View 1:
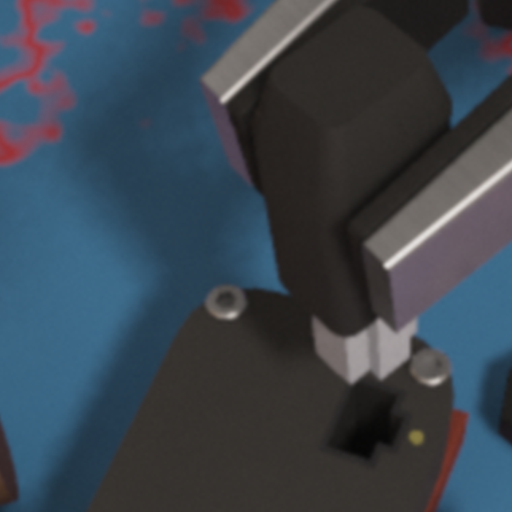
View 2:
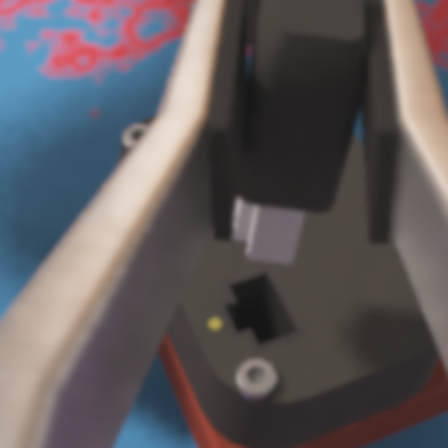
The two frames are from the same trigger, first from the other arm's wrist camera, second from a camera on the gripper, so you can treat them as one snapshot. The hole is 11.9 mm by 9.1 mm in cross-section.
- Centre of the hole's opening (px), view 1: (362, 420)
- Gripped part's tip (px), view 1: (366, 343)
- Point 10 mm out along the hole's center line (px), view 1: (363, 383)
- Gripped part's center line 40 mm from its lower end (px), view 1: (350, 104)
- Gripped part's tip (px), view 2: (271, 231)
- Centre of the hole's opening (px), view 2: (262, 308)
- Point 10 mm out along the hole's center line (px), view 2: (268, 273)
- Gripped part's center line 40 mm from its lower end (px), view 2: (315, 30)
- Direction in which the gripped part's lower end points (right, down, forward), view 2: [-0.14, 0.73, 0.67]
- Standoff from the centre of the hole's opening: 20.6 mm
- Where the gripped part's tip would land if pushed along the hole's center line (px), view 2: (258, 306)
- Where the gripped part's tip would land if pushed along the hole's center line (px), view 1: (365, 424)
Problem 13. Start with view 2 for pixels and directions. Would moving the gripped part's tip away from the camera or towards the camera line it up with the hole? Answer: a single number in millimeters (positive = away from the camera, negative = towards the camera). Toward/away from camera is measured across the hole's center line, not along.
-0.1
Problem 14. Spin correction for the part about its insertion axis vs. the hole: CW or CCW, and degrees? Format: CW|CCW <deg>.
CCW 27.7
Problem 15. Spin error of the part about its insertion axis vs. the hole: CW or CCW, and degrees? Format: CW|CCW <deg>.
CW 27.7
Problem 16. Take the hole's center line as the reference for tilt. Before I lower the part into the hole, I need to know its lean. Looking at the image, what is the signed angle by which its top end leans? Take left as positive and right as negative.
-1.7°
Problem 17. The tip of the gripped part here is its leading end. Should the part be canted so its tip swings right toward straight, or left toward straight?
Right
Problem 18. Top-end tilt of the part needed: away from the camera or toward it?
The top end needs tilting 2.5° toward the camera.
